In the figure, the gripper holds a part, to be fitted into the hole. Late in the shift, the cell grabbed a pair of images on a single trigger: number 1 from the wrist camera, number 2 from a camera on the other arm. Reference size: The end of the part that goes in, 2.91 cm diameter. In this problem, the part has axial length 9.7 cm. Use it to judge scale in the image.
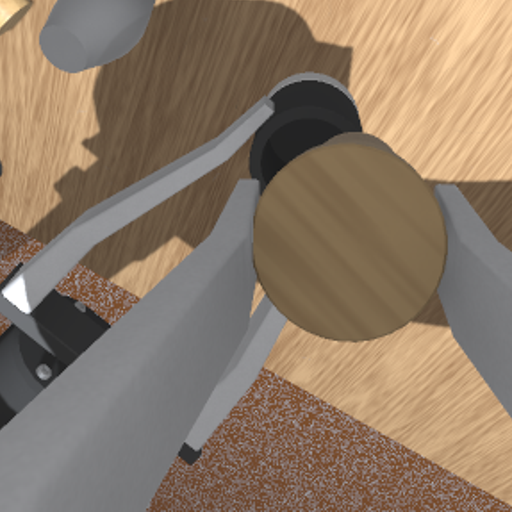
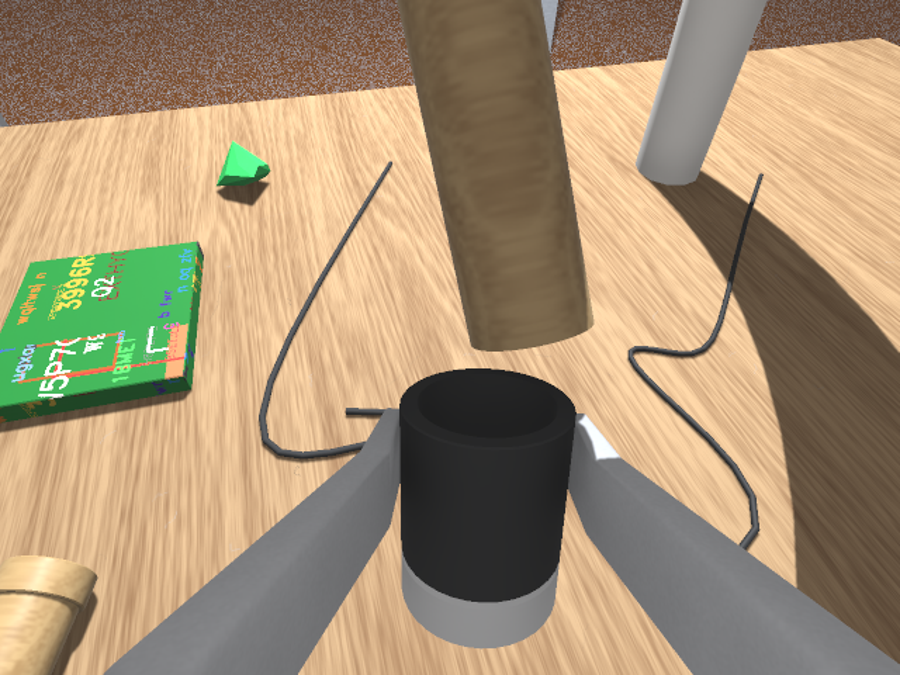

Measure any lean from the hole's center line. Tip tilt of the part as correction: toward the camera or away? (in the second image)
As correction, the tip should be tilted 6° away from the camera.

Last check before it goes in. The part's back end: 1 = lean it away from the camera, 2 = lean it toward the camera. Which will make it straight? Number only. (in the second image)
2

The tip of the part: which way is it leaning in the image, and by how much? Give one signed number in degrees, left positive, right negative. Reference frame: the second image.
-14°

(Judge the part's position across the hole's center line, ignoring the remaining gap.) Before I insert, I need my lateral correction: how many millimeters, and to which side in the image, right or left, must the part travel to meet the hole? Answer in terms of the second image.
9.0 mm, left

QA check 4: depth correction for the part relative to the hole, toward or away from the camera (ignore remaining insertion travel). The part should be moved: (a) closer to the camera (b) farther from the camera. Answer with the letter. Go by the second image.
a
